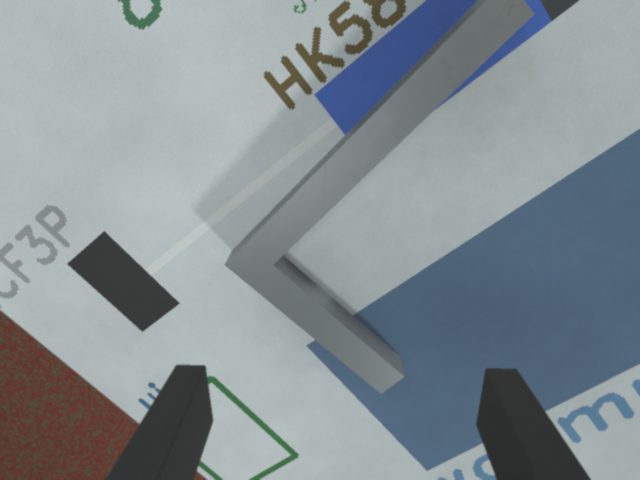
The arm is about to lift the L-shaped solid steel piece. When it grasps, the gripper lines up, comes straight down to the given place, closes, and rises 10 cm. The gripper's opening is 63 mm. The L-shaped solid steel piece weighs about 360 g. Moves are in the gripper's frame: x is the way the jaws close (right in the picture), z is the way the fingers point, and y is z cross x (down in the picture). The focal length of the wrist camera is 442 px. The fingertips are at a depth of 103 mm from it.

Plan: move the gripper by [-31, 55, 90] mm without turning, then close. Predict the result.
A finger hits the L-shaped solid steel piece on the way in.

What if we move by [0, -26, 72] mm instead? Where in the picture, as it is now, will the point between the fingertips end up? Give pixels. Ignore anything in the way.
[341, 196]

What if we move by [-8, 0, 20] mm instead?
[313, 344]
